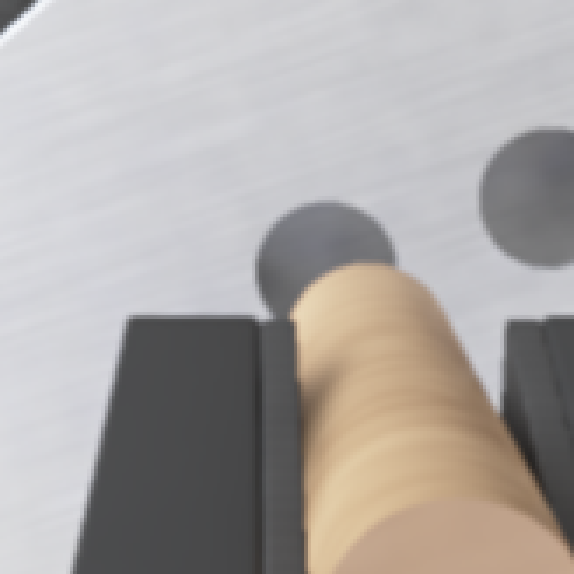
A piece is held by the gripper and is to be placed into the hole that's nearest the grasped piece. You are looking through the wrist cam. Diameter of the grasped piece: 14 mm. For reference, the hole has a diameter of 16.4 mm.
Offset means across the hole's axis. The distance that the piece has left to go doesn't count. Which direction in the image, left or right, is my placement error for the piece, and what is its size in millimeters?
Right, 2.2 mm

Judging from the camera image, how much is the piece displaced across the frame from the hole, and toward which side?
2.2 mm toward the right

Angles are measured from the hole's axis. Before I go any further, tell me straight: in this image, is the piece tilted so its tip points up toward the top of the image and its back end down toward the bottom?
No

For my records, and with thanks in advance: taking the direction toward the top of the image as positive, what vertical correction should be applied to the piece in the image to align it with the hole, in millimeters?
-8.1 mm

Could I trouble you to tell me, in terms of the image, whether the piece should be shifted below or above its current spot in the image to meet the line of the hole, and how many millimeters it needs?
Below, 8.1 mm

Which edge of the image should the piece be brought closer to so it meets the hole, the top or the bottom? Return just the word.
bottom
